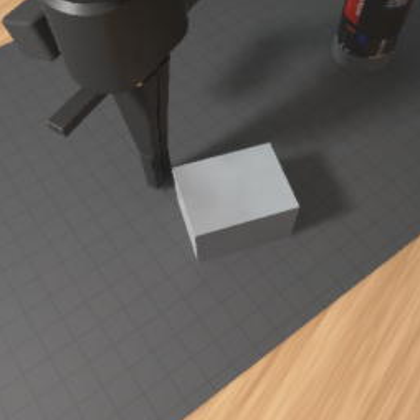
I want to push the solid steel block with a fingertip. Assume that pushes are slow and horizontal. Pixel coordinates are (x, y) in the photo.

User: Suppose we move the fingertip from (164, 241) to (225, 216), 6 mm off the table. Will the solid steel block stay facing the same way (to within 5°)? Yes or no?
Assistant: Yes
